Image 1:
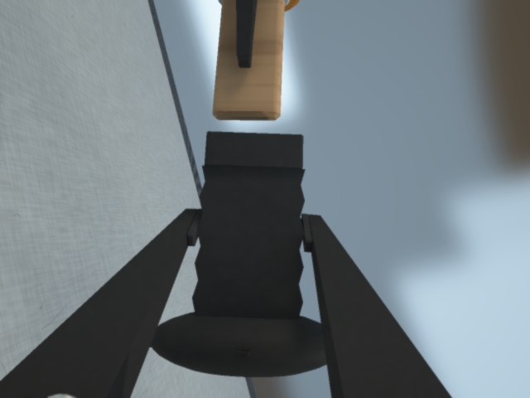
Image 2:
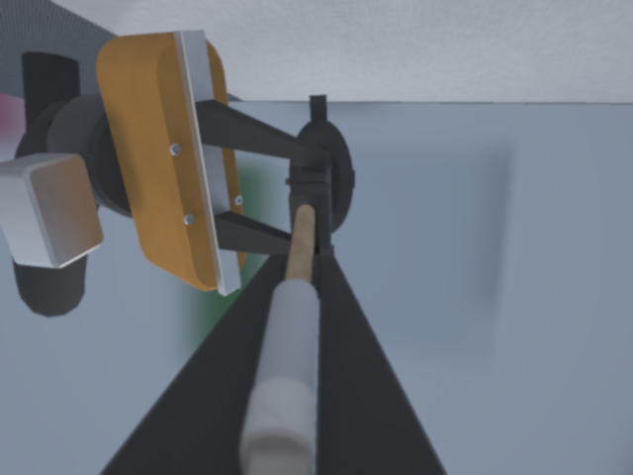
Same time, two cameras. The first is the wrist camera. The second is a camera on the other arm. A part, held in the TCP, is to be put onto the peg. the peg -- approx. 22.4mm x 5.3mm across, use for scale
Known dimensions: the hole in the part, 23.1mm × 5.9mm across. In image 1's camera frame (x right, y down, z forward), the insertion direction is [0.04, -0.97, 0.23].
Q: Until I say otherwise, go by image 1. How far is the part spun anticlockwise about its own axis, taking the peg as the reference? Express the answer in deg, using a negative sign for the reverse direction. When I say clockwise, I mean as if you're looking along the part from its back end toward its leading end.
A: -4
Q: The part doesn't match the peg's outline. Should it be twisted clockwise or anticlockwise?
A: anticlockwise
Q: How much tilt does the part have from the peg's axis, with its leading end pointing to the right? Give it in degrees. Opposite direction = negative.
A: -1
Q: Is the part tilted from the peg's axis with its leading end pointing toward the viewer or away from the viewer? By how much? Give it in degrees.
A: Toward, 3°
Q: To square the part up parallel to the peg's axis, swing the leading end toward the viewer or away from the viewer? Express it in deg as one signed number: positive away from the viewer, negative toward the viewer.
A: +3
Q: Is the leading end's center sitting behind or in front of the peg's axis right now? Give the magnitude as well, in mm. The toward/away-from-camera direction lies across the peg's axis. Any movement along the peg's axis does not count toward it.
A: Behind, 0.8 mm
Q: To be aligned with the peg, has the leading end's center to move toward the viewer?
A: Yes
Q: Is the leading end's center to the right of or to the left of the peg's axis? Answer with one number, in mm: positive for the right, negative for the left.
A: +3.5
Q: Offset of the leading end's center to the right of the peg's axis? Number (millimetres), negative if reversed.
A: +3.5
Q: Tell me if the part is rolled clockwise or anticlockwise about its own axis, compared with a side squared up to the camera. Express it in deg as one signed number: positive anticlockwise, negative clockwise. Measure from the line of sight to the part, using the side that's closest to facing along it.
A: +2
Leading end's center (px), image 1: (255, 139)
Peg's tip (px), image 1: (246, 118)
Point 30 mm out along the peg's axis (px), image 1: (240, 208)
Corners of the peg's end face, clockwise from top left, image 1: (215, 116), (275, 117), (276, 120), (217, 120)
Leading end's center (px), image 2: (310, 237)
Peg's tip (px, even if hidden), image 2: (305, 236)
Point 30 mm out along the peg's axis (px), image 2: (309, 202)
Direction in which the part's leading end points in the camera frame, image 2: [-0.07, 0.43, -0.90]
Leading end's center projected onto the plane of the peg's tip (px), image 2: (309, 246)
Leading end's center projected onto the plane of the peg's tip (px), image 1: (256, 120)
